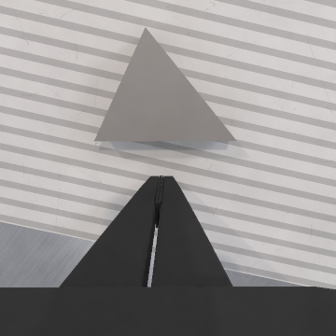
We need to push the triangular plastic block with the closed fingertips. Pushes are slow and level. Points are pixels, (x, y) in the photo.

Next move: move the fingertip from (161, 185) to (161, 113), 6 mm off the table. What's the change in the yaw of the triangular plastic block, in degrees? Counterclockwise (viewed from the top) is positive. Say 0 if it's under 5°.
0

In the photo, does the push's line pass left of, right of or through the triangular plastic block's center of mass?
Through it

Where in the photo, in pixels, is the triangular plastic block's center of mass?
(159, 102)

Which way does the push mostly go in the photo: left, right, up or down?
up
